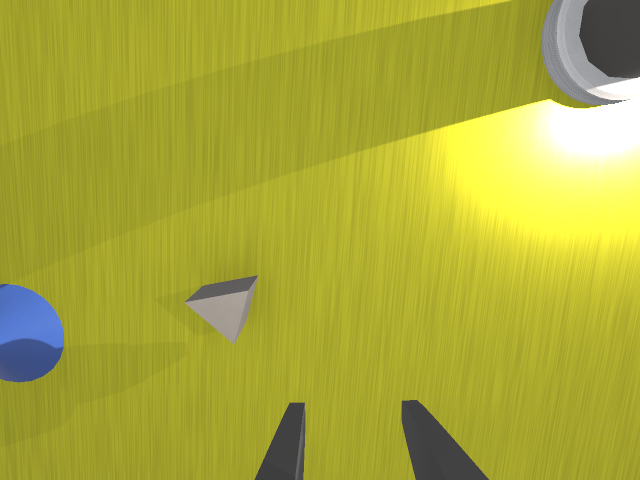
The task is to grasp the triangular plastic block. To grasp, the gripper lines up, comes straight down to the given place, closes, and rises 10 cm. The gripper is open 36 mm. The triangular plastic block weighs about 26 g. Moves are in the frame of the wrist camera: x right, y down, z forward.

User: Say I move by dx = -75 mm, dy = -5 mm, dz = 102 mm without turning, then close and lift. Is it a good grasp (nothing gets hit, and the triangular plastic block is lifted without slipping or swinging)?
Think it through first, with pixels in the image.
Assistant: Open fingertips: (194, 332) and (250, 331)
Their height above the table: 45 mm
Way in: clear.
Between the pads: nothing. They close 5 mm short of it.
Answer: No.

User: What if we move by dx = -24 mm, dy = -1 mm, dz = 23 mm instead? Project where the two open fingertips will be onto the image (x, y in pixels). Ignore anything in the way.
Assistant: (251, 386) and (333, 384)

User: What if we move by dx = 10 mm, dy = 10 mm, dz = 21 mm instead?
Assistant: (330, 414) and (414, 412)

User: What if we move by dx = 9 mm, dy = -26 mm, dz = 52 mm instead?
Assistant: (327, 316) and (397, 314)

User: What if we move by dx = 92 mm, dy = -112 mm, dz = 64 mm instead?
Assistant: (479, 152) and (546, 150)

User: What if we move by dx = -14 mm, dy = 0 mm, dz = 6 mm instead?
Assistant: (268, 405) and (361, 403)

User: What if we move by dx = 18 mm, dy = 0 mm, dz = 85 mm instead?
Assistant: (341, 347) and (401, 346)

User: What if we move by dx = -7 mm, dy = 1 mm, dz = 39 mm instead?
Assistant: (294, 376) and (369, 375)
